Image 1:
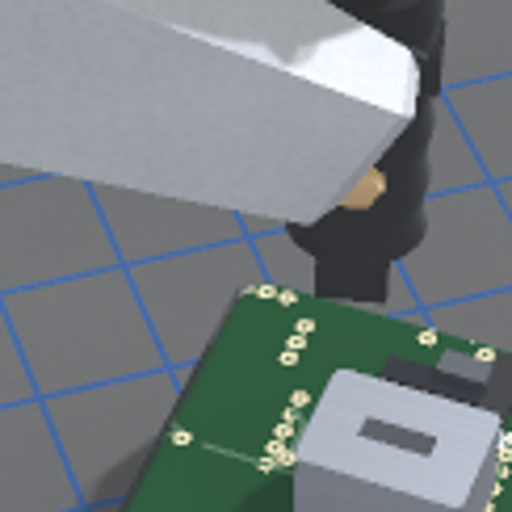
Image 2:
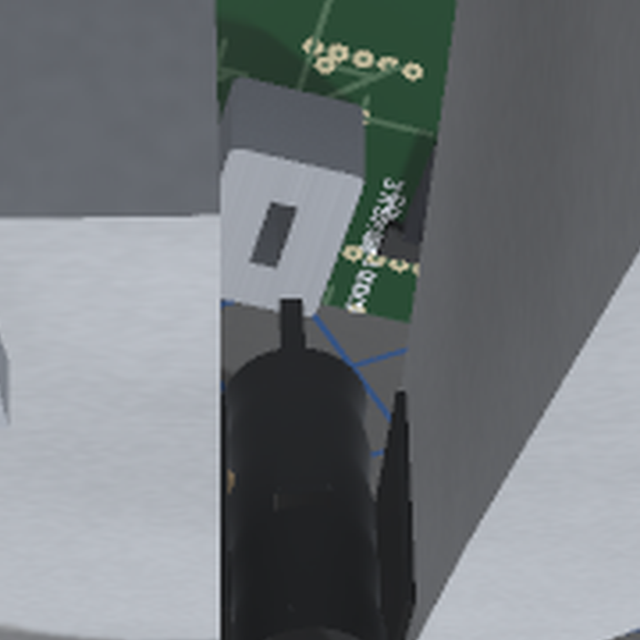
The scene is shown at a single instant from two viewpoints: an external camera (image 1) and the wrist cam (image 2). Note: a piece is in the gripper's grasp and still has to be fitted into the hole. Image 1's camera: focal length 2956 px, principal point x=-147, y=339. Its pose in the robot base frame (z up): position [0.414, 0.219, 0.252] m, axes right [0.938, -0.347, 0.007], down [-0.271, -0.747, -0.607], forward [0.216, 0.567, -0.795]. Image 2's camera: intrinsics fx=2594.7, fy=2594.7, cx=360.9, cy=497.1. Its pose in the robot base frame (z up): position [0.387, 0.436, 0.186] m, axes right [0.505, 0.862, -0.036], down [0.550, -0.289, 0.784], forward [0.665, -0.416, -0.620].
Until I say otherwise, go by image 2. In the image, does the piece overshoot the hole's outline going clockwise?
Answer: No.
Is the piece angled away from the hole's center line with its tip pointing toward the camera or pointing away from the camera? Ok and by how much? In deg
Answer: Toward, 1°
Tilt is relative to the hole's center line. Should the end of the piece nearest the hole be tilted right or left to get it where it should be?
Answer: right
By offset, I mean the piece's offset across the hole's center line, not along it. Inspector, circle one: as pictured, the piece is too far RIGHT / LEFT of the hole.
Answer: Right
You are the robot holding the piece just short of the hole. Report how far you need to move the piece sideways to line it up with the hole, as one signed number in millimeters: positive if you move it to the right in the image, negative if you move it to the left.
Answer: -1.6 mm
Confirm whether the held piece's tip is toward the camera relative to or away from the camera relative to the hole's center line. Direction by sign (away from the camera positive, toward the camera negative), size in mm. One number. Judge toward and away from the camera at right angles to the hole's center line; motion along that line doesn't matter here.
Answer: -4.7
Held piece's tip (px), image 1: x=351, y=293
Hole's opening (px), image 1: x=397, y=436
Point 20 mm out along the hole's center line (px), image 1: x=405, y=289
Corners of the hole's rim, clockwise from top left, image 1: x=366, y=416, x=438, y=437, x=429, y=457, x=357, y=435
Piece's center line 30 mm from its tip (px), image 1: x=366, y=27
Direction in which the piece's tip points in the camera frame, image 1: [0.08, 0.69, 0.72]
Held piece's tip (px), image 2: x=290, y=327
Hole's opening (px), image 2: x=273, y=235
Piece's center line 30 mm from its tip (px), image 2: x=306, y=617
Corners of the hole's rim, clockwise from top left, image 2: x=270, y=201, x=298, y=208, x=276, y=268, x=249, y=262
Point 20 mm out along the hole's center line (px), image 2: x=267, y=398
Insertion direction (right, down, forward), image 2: [0.00, -0.70, 0.71]
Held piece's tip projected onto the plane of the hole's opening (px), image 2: x=294, y=191
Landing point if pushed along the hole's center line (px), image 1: x=347, y=417
